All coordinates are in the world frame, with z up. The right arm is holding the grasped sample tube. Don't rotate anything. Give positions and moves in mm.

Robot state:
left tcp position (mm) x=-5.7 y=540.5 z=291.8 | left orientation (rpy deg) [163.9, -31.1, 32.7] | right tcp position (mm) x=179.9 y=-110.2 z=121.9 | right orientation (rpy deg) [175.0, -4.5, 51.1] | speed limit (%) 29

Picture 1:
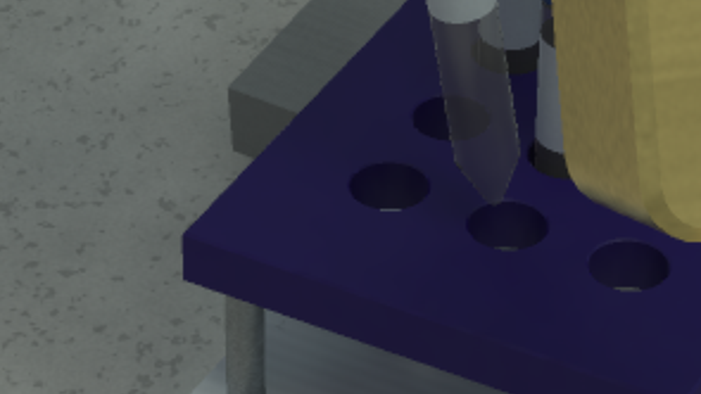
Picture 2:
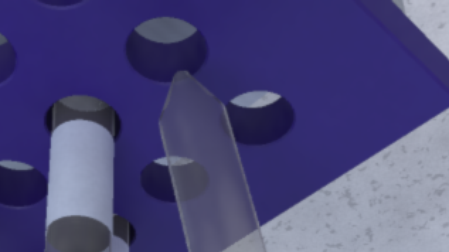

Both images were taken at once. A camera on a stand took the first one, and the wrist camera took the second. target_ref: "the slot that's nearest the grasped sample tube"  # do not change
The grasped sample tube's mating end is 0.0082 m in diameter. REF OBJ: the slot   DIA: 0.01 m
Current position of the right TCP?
x=179.9 y=-110.2 z=121.9
